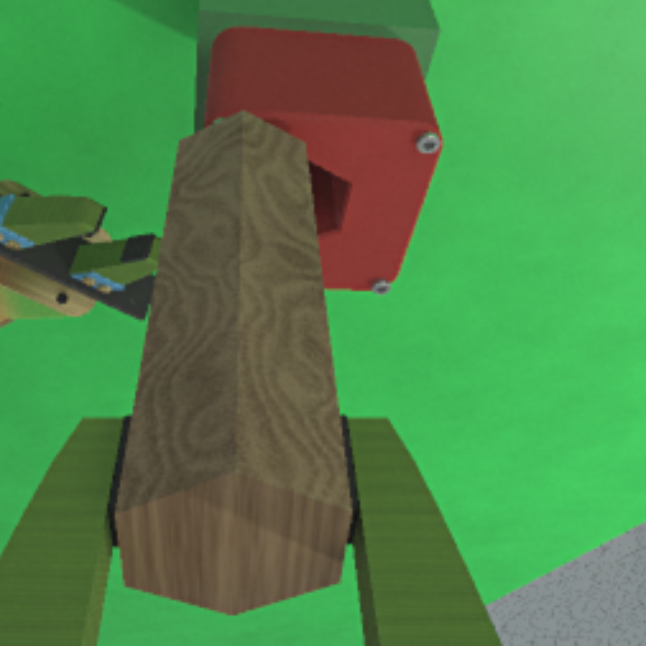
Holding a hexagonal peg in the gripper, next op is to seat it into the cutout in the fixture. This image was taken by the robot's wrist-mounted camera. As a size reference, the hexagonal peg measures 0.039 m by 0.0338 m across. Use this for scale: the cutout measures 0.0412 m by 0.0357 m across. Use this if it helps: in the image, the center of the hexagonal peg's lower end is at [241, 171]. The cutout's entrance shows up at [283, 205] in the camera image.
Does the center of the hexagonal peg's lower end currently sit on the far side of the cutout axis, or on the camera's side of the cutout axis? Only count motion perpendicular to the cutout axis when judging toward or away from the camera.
camera's side

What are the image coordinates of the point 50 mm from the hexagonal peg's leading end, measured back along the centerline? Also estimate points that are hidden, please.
[239, 308]

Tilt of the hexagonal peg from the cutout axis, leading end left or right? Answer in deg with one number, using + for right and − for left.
-0.7

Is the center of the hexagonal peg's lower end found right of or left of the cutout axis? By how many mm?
left, 12 mm

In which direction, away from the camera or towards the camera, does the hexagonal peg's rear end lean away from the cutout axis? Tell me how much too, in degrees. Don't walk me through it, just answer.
towards, 9.1°

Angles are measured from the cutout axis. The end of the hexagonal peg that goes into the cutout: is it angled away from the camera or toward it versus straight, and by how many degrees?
Away from the camera, 9.1°

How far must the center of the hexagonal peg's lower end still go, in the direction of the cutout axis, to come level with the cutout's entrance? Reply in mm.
5 mm

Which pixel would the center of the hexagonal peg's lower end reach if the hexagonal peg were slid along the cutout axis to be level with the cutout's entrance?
[242, 159]

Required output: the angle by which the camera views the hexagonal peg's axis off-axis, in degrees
35.0°

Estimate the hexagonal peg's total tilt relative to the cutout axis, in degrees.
9.1°
